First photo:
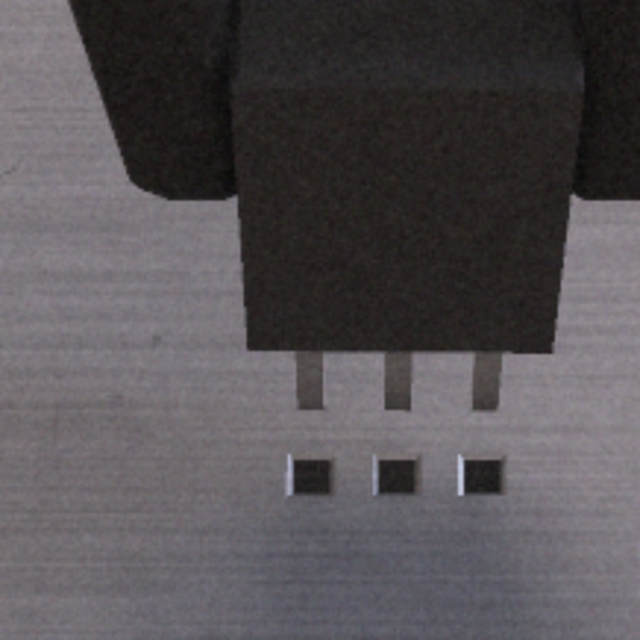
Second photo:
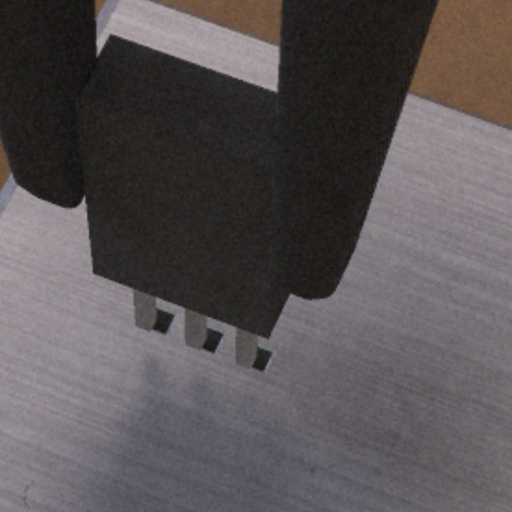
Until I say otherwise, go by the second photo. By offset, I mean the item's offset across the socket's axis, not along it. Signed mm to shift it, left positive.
-0.8 mm
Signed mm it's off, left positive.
0.8 mm
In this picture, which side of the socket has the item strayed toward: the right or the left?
It has strayed toward the left.
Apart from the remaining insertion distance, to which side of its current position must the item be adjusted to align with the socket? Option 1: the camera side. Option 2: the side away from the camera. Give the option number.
2
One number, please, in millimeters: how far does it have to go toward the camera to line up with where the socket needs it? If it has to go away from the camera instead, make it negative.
-1.8 mm
